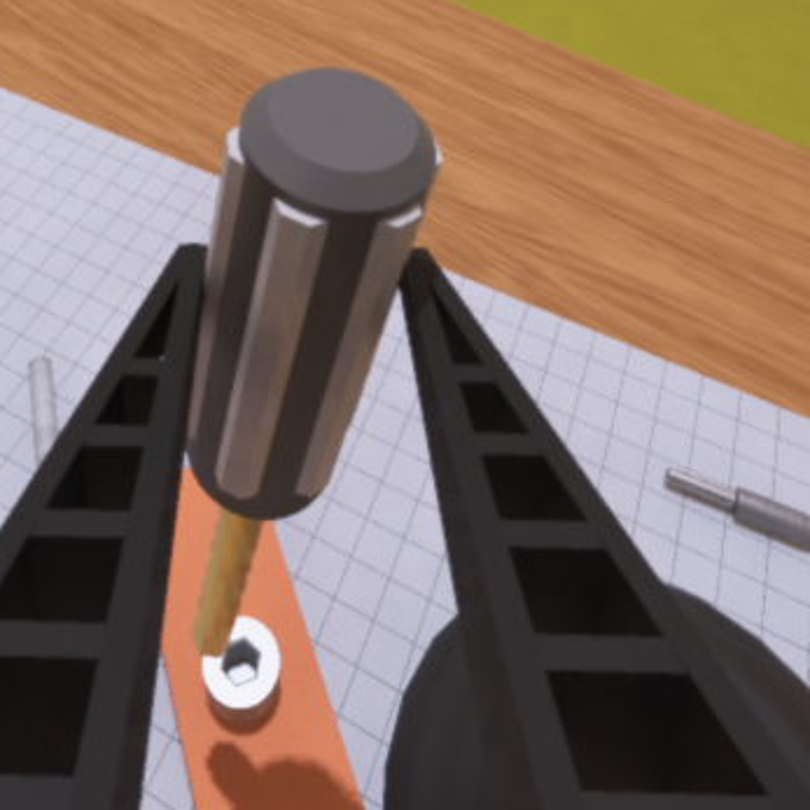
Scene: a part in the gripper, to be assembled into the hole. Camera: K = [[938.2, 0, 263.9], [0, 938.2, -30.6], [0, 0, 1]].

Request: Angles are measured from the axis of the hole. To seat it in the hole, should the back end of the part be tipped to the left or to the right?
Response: left
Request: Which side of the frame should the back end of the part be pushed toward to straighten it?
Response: Left
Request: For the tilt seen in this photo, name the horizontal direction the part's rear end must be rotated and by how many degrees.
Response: Left, 8°
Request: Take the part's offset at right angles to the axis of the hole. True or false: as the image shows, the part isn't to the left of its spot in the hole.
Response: False
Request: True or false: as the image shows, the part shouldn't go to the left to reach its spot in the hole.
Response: True
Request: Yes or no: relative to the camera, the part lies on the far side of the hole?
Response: No
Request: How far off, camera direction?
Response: 5.6 mm too close to the camera.
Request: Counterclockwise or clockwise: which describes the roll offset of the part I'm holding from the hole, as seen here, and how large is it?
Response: Clockwise, 20°.
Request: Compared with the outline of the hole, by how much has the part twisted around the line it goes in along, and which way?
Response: Clockwise, 20°.
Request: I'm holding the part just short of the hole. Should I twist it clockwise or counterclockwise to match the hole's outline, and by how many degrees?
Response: Counterclockwise, 20 degrees.
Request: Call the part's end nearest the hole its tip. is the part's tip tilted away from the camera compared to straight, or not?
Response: no
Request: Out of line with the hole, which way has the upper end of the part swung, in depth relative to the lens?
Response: Away from the lens
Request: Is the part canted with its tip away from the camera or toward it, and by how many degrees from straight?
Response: Tip toward the camera, 2°
